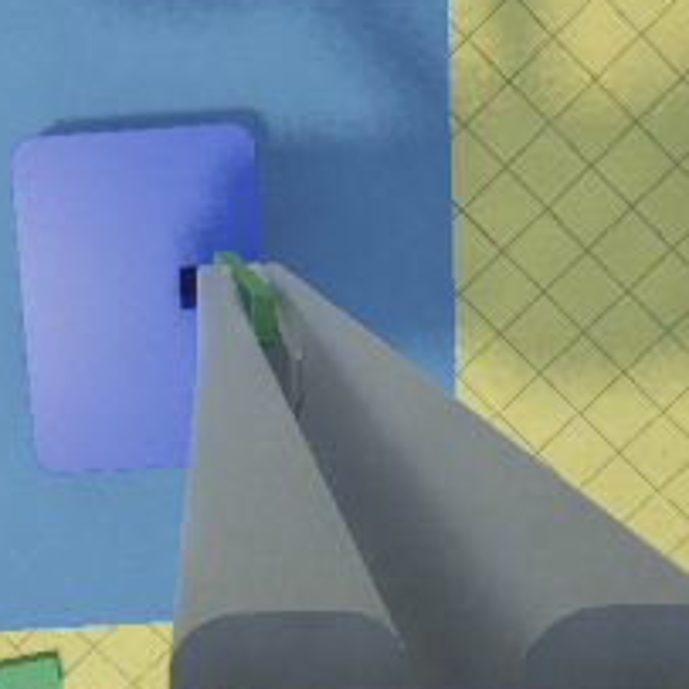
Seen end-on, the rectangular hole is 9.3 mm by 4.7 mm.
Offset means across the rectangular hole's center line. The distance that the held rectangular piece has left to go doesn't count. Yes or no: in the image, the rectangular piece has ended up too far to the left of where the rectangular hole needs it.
No
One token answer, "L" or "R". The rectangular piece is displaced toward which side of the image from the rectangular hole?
R
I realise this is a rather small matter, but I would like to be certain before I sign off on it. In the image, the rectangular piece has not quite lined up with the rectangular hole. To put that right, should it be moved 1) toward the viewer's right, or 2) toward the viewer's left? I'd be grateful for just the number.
2
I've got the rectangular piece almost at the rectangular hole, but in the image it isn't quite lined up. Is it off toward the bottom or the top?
top
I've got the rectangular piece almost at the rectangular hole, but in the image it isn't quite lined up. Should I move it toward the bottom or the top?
bottom
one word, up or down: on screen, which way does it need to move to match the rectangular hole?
down
